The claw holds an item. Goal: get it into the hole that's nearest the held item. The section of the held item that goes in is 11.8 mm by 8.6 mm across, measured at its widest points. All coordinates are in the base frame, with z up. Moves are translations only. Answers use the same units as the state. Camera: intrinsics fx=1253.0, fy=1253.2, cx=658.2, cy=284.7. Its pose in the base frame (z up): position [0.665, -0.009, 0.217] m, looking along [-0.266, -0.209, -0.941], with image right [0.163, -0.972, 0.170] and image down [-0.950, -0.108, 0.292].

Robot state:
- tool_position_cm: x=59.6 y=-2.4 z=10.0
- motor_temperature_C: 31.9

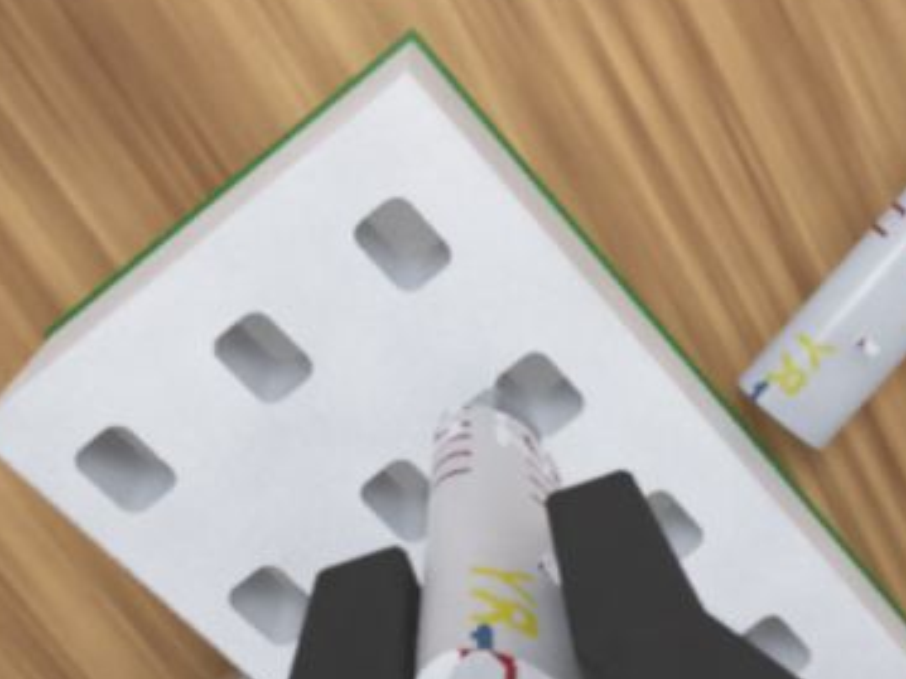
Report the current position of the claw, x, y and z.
x=59.6 y=-2.4 z=10.0
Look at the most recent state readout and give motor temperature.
31.9 C
